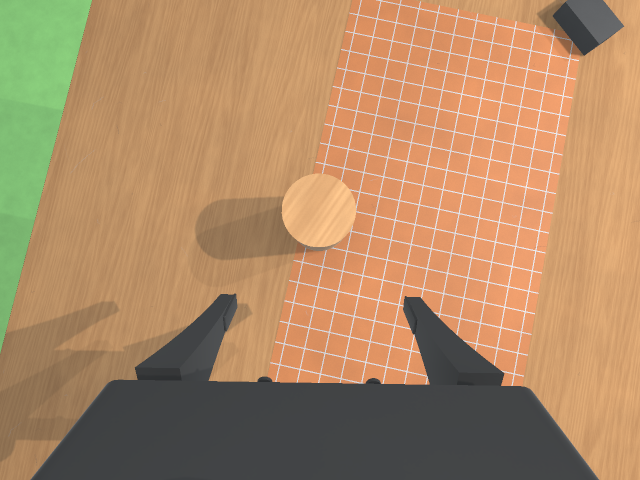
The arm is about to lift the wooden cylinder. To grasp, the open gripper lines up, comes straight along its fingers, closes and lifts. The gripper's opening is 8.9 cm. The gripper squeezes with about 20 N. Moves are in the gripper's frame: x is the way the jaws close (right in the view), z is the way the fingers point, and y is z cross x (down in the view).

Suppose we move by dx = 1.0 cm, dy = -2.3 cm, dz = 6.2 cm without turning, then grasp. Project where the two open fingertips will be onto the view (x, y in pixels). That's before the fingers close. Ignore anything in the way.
(271, 224) and (401, 226)

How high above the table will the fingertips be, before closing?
4.8 cm

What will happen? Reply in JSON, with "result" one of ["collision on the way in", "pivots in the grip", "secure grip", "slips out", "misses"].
{"result": "secure grip"}

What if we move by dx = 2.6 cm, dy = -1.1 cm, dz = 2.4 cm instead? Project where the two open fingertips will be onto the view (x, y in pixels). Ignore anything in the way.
(289, 263) and (440, 265)

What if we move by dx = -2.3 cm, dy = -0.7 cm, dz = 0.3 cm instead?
(194, 284) and (360, 287)

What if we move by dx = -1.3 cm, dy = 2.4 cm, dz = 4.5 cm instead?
(236, 295) and (365, 297)

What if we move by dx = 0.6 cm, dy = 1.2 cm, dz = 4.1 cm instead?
(262, 283) and (396, 285)

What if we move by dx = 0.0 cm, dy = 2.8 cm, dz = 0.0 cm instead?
(240, 343) and (398, 345)

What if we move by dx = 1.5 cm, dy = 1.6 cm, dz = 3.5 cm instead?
(275, 293) and (412, 295)

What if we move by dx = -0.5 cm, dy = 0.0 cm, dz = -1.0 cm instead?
(222, 311) and (399, 313)

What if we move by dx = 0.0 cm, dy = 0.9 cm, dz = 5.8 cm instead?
(257, 267) and (383, 269)
